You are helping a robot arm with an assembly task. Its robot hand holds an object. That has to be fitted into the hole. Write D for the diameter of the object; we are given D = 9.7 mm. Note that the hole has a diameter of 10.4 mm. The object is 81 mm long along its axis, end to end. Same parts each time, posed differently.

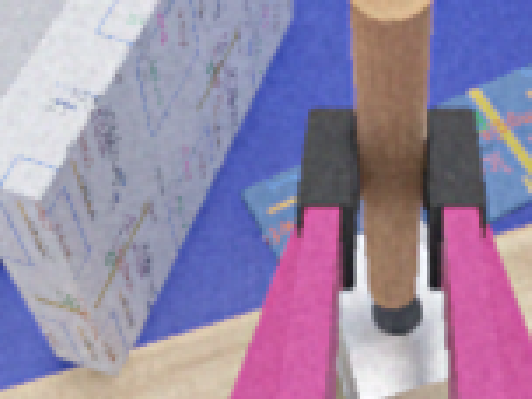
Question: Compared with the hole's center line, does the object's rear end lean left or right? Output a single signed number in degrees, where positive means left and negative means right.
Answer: 0
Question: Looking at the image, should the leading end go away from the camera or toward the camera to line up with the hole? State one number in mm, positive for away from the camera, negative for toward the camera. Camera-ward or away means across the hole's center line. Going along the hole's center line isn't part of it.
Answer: -1.2
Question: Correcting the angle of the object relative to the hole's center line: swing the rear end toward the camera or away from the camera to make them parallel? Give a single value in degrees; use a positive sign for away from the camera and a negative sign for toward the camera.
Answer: 0
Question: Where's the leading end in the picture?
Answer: [392, 283]

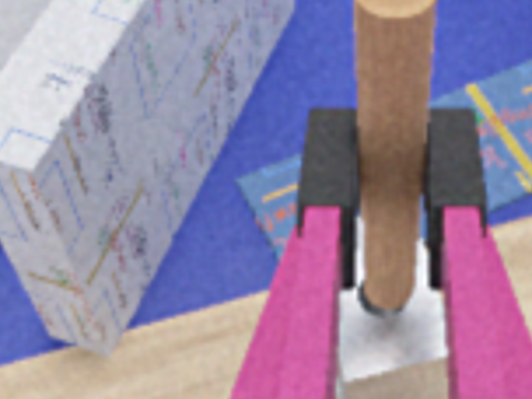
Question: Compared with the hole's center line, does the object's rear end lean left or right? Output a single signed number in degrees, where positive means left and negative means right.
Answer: -1
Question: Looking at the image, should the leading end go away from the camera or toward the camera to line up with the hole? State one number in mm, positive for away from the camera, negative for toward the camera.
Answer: 3.2
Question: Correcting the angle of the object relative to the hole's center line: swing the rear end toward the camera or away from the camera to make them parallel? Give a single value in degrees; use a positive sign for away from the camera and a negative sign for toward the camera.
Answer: 0
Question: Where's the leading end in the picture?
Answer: [389, 284]
